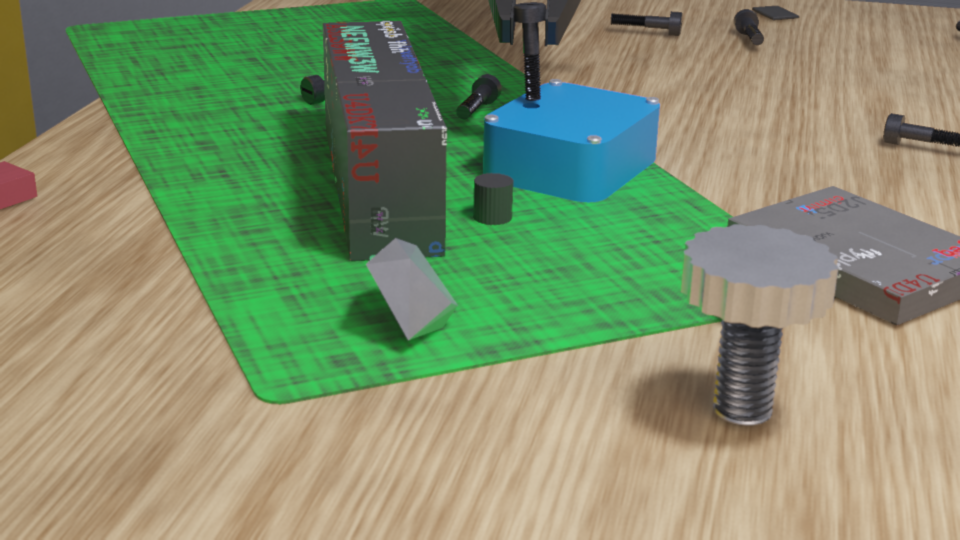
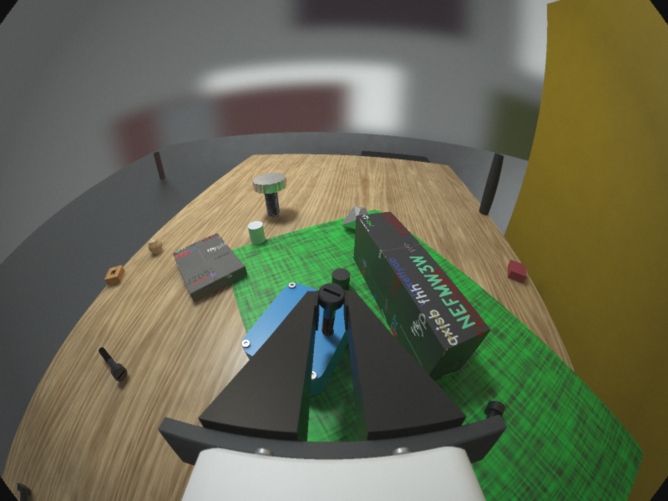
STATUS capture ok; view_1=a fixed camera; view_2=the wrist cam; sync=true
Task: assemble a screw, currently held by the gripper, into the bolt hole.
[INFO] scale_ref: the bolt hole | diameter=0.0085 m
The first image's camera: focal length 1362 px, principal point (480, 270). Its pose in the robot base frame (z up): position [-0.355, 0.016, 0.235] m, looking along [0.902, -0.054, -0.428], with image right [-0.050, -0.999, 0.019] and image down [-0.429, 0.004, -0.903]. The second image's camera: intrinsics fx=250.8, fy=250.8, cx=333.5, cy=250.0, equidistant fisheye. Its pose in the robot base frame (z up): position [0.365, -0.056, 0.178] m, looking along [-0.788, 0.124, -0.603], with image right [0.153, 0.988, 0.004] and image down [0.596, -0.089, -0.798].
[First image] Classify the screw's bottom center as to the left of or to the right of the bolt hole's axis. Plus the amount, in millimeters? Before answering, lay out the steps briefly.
Bottom at (533, 99), bolt hole at (531, 105)
Gap along the axis ≈ 2.7 mm
Pushed straight in, it lands at (533, 104)
Its miss has a component of 1.7 px to the right
Scale that way ≈ 2.1 px/mm
Offset = 1.7 / 2.1 = 0.8 mm
So: 0.8 mm right
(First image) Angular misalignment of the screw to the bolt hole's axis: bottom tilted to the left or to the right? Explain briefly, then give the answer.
Bottom at (533, 99)
30 mm back along its center line: (530, 36)
If it were straight, that would be at (535, 37)
The difference has a component of 4.7 px to the left
At about 2.14 px/mm, that's 4.7 / 2.14 = 2.2 mm
Its tail end leans asin(2.2 / 30) = 4° that way, so its bottom points to the right
So: right
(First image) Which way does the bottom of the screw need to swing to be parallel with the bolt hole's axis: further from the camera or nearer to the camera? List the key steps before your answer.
Bottom at (533, 99)
30 mm back along its center line: (530, 36)
If it were straight, that would be at (535, 37)
The difference has a component of 1.7 px further from the camera
At about 0.58 px/mm, that's 1.7 / 0.58 = 2.9 mm
Its tail end leans asin(2.9 / 30) = 6° that way, so its bottom points nearer to the camera
So: further
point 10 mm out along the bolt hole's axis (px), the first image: (531, 85)
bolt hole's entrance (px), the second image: (328, 331)
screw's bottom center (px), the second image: (327, 331)
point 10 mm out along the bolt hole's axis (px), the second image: (327, 323)
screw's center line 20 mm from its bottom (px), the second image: (328, 316)
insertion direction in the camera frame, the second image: [0.00, 0.80, 0.60]
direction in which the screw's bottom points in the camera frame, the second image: [-0.08, 0.73, 0.67]
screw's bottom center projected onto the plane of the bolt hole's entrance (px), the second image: (327, 333)
